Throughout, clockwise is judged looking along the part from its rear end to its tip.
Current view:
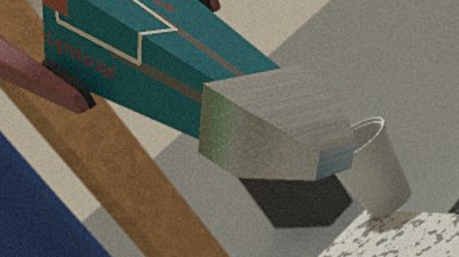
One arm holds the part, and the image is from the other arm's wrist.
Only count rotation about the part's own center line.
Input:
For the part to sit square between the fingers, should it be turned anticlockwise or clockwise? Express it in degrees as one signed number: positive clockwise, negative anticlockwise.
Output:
+29
